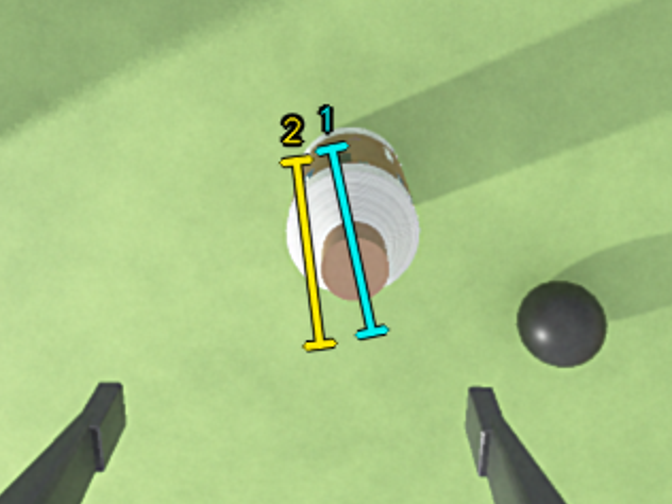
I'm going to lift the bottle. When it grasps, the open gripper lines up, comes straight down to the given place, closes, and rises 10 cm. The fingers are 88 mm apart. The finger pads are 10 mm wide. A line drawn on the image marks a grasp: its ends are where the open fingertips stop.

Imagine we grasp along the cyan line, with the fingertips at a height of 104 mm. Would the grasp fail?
No
